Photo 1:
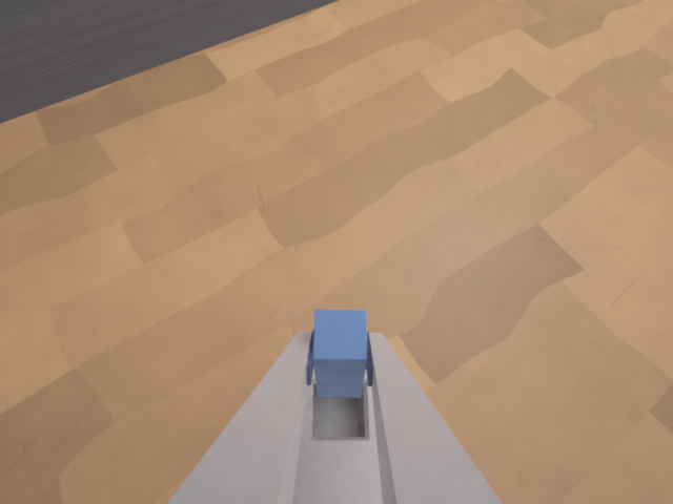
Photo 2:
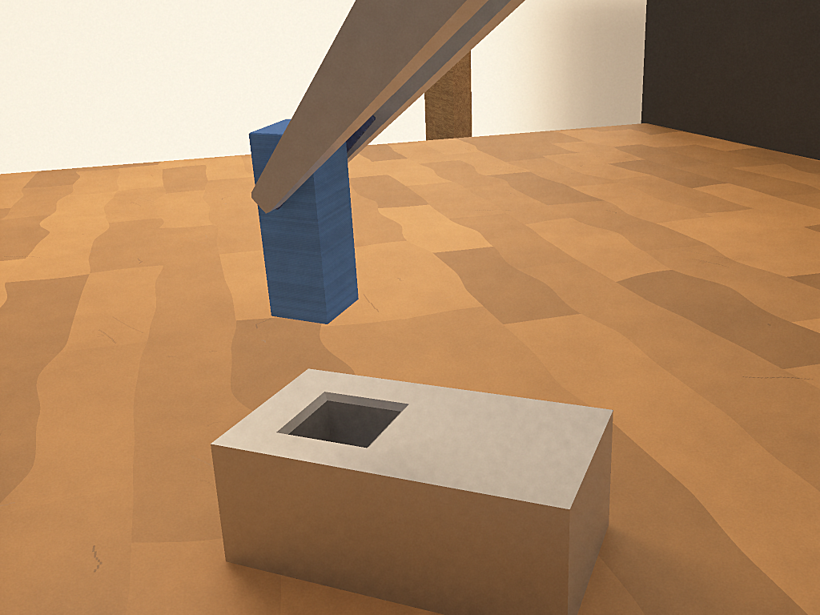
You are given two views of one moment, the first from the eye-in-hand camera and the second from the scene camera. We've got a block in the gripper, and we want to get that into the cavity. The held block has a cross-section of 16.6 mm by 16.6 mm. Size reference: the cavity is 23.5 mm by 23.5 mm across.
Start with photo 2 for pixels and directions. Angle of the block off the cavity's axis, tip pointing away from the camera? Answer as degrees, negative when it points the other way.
4

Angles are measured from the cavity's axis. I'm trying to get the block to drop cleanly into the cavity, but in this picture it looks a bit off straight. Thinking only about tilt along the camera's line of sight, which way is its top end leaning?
Toward the camera

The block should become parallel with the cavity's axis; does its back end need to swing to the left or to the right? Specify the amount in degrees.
right, 1°

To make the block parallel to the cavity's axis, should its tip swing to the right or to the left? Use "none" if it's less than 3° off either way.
none
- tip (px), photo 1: (339, 376)
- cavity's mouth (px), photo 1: (338, 408)
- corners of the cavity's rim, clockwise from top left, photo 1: (313, 382), (363, 383), (365, 436), (312, 435)
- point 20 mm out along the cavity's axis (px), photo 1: (342, 397)
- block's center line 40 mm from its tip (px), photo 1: (340, 342)
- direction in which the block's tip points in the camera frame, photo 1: [0.00, 0.51, 0.86]
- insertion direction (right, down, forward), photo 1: [-0.08, 0.53, 0.84]
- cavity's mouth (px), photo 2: (344, 417)
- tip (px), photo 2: (315, 308)
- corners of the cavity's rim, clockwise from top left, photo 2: (285, 430), (326, 394), (401, 405), (364, 443)
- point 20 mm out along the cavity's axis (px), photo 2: (339, 349)
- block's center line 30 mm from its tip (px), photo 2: (304, 197)
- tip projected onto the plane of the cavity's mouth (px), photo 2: (324, 418)
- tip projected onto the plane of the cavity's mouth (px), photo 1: (334, 397)
